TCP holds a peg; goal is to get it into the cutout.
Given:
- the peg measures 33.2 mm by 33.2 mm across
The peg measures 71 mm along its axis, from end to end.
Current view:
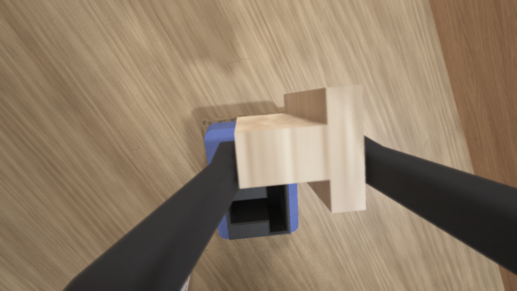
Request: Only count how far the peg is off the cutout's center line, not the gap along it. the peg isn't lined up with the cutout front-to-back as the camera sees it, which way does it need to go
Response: back, away from the camera
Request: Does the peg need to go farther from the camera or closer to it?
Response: Farther from the camera, by 53.8 mm.
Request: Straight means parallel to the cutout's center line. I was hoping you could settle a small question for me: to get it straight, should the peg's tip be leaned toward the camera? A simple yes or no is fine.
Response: Yes
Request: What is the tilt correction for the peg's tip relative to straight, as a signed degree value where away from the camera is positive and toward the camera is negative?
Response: -11.4°
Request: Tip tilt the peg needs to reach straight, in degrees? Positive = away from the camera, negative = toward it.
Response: -11.4°
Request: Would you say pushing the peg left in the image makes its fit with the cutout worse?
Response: No
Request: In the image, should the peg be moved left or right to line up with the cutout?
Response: Left
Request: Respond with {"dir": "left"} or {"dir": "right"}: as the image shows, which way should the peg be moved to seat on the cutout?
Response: {"dir": "left"}
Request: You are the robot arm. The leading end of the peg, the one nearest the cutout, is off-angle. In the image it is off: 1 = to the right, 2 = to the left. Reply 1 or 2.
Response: 2
